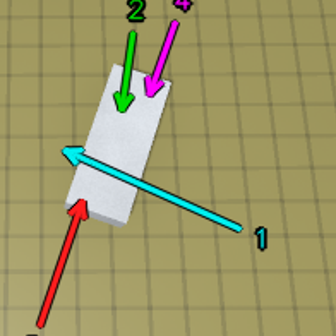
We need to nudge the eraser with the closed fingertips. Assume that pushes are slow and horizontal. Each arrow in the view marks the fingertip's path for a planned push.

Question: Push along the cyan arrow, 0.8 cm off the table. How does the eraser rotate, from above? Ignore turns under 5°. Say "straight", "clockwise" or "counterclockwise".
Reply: clockwise
